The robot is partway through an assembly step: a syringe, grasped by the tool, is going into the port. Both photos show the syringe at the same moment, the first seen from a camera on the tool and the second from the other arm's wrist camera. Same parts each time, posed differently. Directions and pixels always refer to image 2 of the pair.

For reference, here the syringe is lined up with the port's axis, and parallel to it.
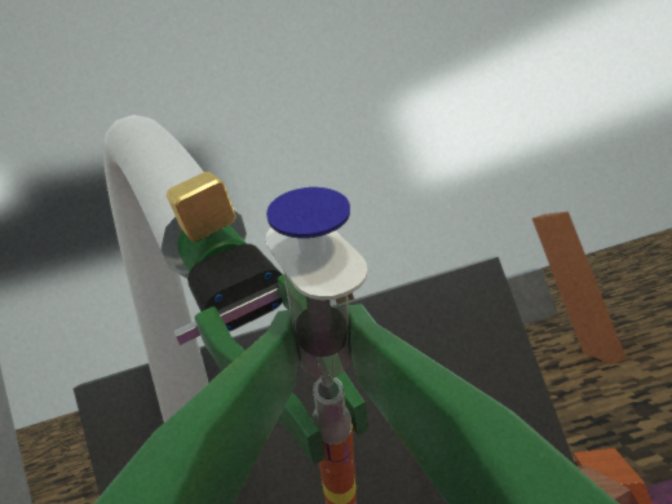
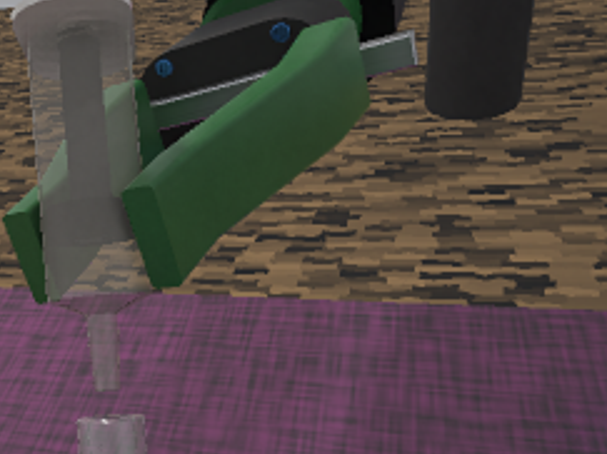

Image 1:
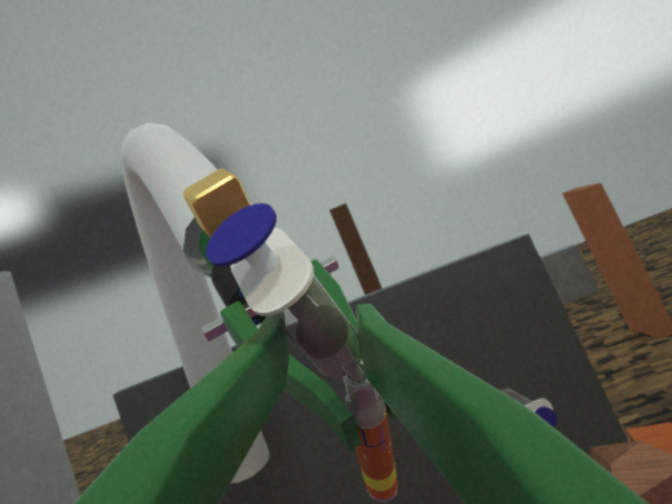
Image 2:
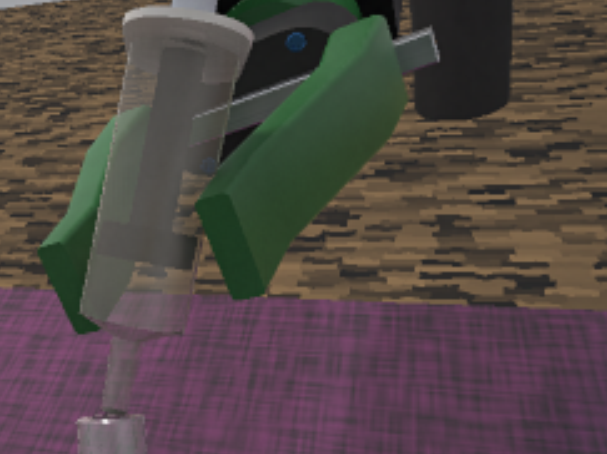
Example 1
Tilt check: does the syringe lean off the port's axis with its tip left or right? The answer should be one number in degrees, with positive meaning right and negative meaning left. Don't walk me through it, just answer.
-16

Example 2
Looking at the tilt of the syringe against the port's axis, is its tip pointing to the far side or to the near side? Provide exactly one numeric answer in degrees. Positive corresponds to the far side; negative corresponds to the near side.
8

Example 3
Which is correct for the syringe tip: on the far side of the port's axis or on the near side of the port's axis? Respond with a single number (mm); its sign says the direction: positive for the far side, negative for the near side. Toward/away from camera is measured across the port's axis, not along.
1.5
